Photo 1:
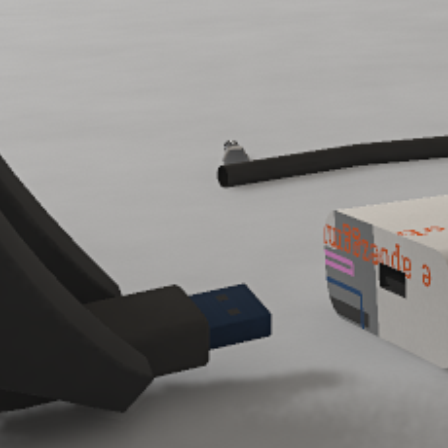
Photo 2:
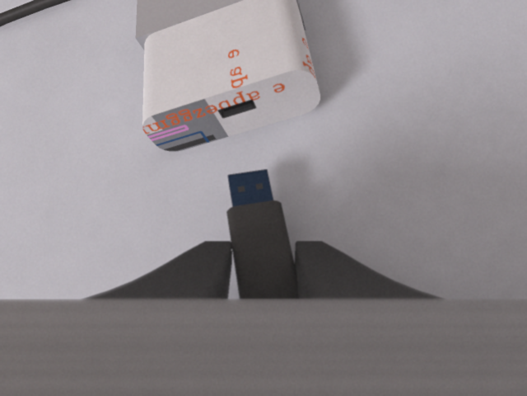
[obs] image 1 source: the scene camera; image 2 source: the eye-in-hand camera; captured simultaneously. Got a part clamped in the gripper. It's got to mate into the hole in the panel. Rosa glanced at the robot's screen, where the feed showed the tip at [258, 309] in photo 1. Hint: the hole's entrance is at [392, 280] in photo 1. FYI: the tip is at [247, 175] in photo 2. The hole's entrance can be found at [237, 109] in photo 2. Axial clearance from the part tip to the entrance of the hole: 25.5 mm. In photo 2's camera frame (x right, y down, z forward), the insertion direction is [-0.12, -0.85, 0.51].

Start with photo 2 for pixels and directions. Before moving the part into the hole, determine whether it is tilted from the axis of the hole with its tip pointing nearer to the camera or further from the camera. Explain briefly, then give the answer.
If it were straight, the part would be seen about 56° from end-on
It's seen about 59° from end-on
Its rear end leans 59 - 56 = 3° further from the camera, so its tip points nearer to the camera
=> nearer

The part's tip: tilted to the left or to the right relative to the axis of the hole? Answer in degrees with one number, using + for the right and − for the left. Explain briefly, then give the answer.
Tip at [247, 175]
30 mm back along its center line: [264, 269]
If it were straight, that would be at [258, 268]
The difference has a component of 5.7 px to the right
At about 3.73 px/mm, that's 5.7 / 3.73 = 1.5 mm
Its rear end leans asin(1.5 / 30) = 3° that way, so its tip points to the left
=> -3

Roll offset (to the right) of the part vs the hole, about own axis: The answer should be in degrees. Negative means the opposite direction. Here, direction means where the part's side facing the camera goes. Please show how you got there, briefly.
Across its tip, its midline runs from [227, 178] to [267, 172]
Matched to the hole, that would run from [229, 181] to [266, 169]
So it's rolled about 17° to the right
=> 17

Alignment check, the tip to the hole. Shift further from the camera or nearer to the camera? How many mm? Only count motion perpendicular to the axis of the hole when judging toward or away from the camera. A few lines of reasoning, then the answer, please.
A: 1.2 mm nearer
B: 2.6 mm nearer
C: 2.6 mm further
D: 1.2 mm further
Photo 2: tip at [247, 175], hole at [237, 109]
Photo 1: tip at [258, 309], hole at [392, 280]
Let g be the gap along the axis, d the offset away from photo 2's camera, and s the offset to the right in photo 2
s ≈ 0.8 mm
In photo 2 it looks 19.7 mm out along the axis: 0.74 g + 0.67 d = 19.7
In photo 1 it looks 1.4 mm across the axis (down is positive): 0.88 d + 0.48 s = 1.4
Solving: g = 25.6 mm, d = 1.2 mm
=> A

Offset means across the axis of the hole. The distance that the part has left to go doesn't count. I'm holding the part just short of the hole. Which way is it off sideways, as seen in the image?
Right.
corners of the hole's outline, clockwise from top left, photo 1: [378, 261], [405, 273], [406, 299], [379, 287]
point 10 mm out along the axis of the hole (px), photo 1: [340, 288]
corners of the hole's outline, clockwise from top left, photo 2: [217, 110], [252, 98], [257, 108], [222, 118]
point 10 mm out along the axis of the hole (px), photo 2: [240, 132]
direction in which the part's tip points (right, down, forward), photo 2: [-0.17, -0.87, 0.47]
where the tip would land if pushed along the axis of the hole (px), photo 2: [239, 111]
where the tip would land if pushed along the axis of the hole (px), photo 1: [393, 287]

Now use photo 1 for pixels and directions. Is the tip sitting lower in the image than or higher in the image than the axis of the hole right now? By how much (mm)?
lower, 1.4 mm

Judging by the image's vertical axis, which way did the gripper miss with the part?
Down
